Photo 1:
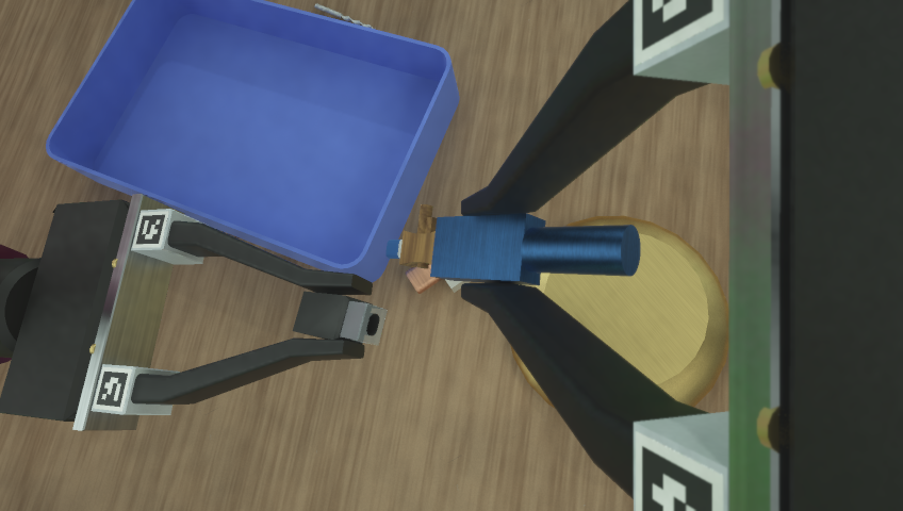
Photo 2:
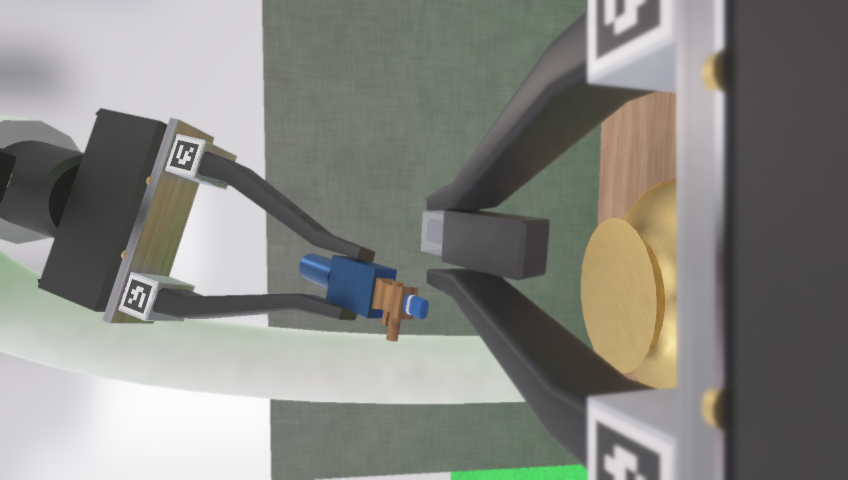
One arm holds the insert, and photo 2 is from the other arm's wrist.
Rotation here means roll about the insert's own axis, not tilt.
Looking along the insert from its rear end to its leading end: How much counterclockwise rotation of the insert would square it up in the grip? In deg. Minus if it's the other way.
9.7
